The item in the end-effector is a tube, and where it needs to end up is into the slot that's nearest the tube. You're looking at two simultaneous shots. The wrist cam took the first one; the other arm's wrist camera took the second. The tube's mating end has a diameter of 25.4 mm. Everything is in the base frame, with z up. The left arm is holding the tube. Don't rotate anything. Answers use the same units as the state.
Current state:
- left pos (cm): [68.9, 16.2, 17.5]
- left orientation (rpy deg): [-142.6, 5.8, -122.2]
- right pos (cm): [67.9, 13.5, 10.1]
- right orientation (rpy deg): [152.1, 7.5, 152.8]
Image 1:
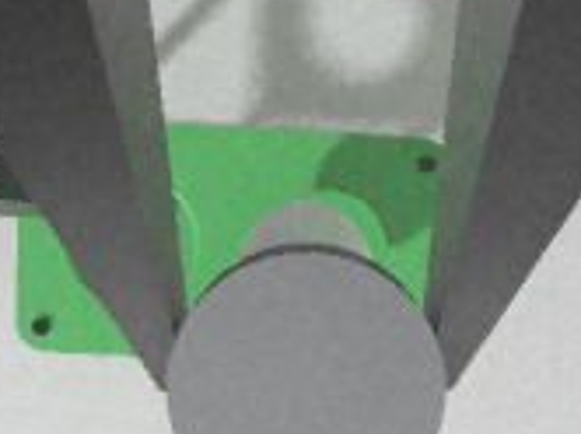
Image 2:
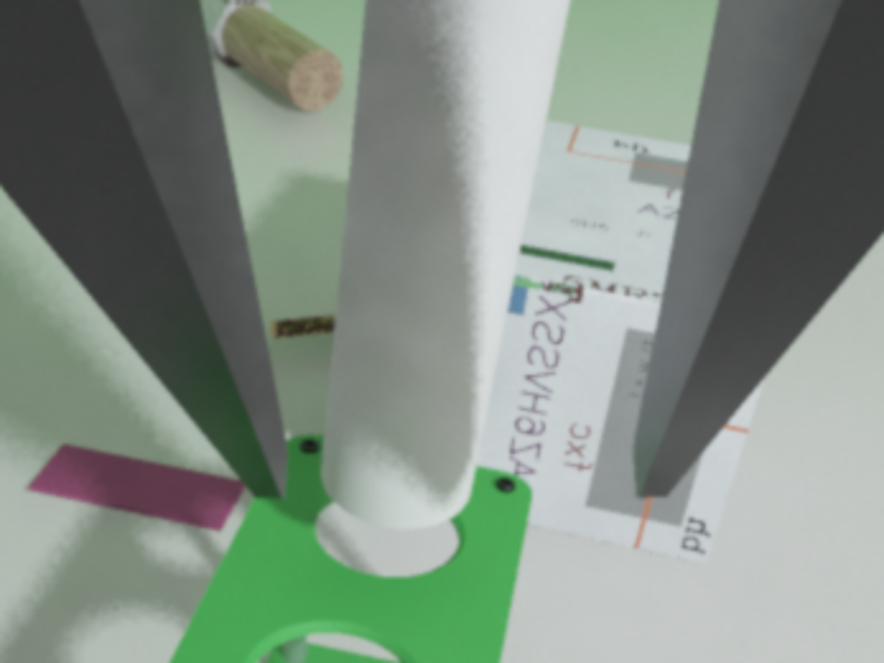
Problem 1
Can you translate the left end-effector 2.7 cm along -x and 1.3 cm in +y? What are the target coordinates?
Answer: [66.2, 17.5, 17.5]
